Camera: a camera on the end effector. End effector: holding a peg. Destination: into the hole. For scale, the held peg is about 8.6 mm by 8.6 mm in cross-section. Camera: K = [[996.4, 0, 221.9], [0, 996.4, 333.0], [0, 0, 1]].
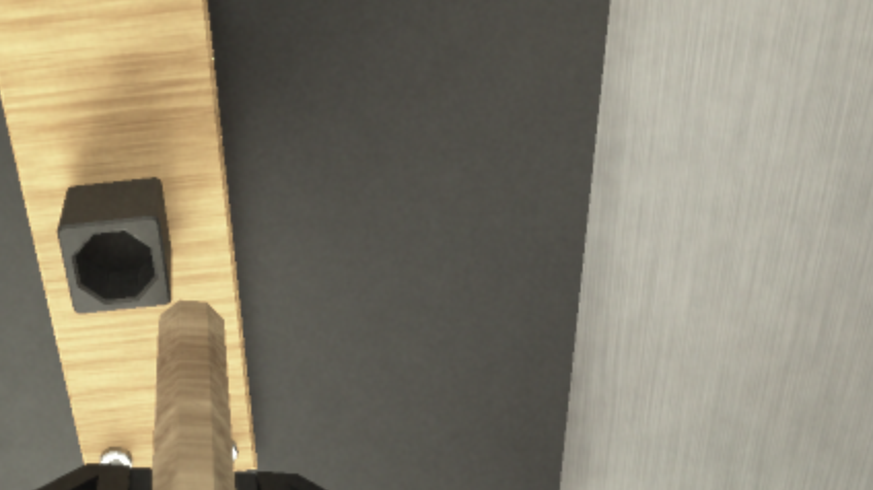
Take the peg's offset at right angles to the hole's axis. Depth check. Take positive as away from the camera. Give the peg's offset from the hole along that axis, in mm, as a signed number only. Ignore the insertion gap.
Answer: +7

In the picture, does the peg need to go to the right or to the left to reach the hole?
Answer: It needs to go to the left.

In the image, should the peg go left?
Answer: Yes

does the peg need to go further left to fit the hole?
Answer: yes
